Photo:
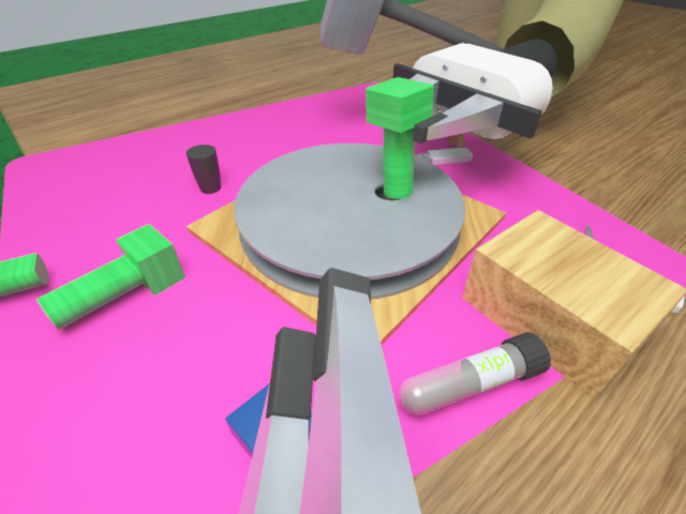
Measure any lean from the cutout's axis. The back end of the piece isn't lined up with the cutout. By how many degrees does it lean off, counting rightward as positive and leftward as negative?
-4°
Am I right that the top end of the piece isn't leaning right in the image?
Yes
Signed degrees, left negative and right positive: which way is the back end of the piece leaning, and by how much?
-4°
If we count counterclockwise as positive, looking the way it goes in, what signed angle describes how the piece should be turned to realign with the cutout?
6°
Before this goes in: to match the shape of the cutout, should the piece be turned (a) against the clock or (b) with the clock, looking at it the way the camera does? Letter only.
a
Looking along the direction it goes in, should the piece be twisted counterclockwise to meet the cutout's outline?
Yes.
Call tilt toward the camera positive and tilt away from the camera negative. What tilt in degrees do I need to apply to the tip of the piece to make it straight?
-4°
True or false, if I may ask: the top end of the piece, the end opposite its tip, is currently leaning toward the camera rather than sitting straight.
False
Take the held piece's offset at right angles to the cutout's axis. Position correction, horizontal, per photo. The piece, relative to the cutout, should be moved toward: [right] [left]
Left
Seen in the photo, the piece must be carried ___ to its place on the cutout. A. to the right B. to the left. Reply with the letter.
B
